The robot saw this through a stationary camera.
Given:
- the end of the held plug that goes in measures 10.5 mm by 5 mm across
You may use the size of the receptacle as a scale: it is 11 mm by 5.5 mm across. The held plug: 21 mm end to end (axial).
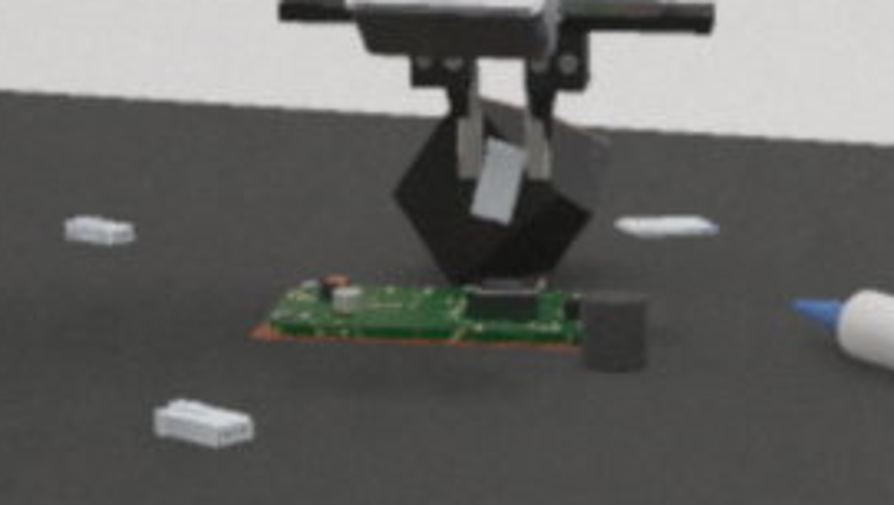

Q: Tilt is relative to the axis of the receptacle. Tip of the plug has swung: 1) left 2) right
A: 1
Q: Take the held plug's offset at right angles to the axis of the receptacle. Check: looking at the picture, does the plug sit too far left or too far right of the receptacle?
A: Too far left
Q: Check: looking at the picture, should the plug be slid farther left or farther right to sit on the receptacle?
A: Farther right
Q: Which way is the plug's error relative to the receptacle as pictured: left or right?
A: Left
